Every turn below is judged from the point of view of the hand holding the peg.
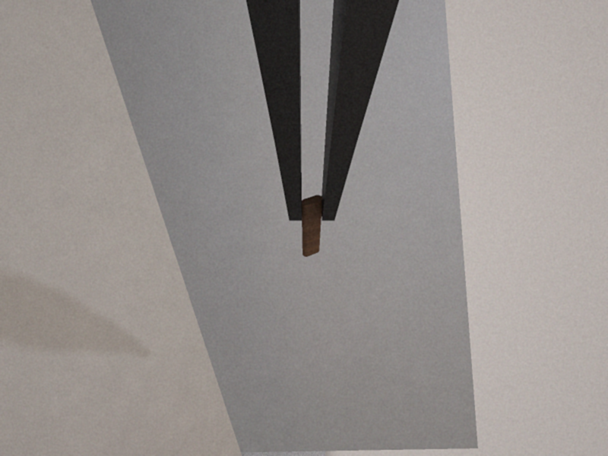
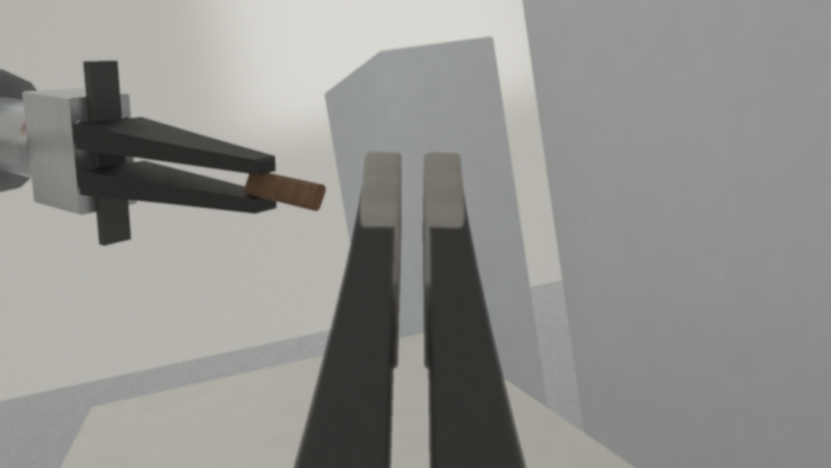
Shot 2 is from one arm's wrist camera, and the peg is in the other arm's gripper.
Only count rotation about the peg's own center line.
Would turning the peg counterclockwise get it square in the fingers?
No
